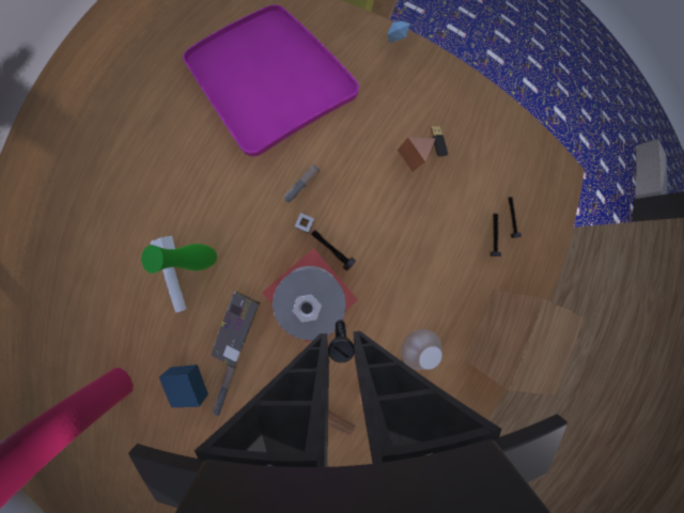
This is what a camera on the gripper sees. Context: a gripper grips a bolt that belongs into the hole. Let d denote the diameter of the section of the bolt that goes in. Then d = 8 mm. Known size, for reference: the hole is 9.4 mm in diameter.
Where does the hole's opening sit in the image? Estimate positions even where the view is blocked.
(306, 308)
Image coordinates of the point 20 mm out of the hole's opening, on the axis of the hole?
(306, 314)
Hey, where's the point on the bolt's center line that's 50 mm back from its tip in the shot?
(341, 349)
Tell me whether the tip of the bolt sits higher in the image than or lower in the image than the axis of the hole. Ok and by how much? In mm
Lower, 10.9 mm
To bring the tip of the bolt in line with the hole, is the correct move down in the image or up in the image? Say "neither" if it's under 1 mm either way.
Up
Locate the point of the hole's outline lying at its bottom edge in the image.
(307, 314)
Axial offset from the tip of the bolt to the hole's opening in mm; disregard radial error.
Hard to tell when looking along the axis: probably 0 to 19 mm. A look from the side would settle it.
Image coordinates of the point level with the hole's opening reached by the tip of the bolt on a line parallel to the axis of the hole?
(339, 322)
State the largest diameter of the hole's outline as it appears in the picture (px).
12 px
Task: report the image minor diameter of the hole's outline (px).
12 px
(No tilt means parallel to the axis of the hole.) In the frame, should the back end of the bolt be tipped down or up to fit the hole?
up
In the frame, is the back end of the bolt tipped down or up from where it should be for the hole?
down
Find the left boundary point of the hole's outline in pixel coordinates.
(300, 308)
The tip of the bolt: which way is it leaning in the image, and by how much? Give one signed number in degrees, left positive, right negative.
-5°
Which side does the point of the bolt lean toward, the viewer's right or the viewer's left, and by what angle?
The viewer's right, 5°
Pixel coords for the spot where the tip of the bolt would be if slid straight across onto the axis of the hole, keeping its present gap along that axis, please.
(306, 310)
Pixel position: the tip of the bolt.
(340, 324)
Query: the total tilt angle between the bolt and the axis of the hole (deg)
5°
